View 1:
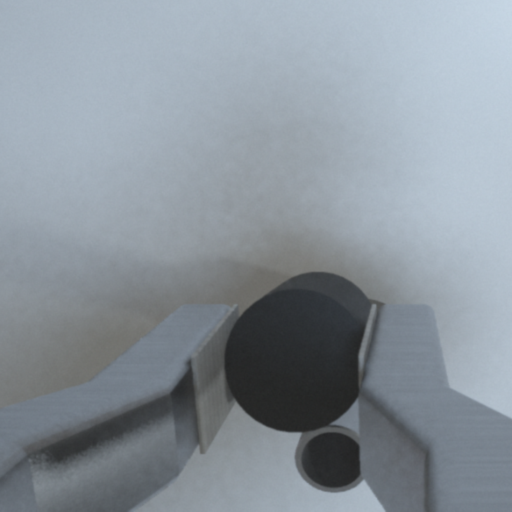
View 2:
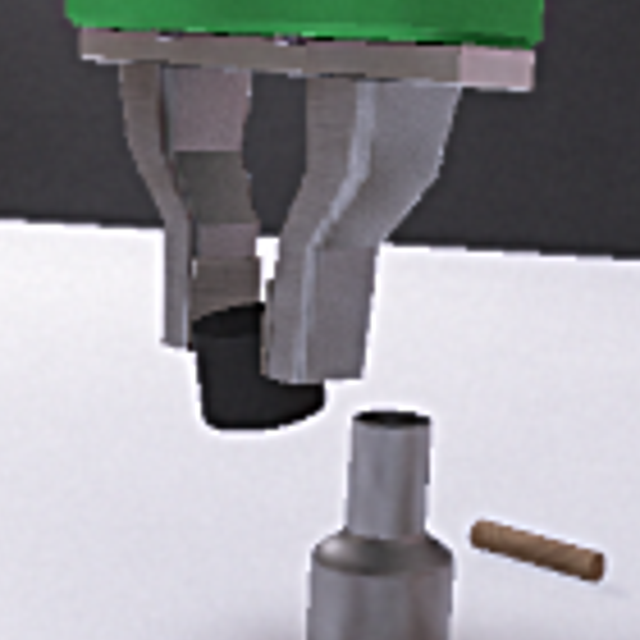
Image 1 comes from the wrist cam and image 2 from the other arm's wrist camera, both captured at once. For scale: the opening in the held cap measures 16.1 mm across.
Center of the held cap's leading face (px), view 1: [318, 331]
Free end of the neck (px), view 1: [332, 460]
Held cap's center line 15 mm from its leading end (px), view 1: [297, 358]
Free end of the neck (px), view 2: [392, 418]
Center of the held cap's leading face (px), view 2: [265, 410]
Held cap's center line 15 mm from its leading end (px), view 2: [254, 323]
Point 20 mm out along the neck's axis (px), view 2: [399, 307]
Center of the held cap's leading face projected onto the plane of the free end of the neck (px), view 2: [263, 437]
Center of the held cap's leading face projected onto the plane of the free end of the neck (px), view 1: [323, 319]

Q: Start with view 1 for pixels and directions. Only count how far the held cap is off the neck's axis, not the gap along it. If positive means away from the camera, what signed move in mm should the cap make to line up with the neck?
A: +26.6 mm

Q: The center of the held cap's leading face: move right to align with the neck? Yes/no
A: Yes

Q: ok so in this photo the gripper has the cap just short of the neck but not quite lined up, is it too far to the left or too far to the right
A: too far to the left

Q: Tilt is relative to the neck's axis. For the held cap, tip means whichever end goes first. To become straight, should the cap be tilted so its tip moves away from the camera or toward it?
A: It should be tilted so its tip moves toward the camera.

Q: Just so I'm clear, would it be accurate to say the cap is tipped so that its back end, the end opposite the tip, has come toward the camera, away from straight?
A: Yes

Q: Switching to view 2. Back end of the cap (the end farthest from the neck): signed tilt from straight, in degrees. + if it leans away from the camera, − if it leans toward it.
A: -7°

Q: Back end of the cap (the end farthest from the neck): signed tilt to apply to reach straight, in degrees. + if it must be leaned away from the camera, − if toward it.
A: 7°

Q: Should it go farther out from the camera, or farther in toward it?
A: Farther out from the camera, 18.2 mm.

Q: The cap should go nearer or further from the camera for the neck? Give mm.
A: Further, 18.2 mm.
